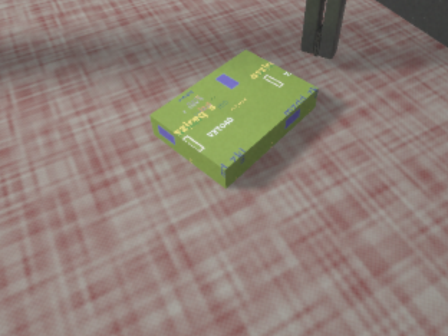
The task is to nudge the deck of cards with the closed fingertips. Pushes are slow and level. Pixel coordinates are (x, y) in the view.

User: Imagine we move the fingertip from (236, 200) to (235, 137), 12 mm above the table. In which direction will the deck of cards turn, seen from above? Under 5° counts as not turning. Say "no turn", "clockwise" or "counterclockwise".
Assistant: clockwise
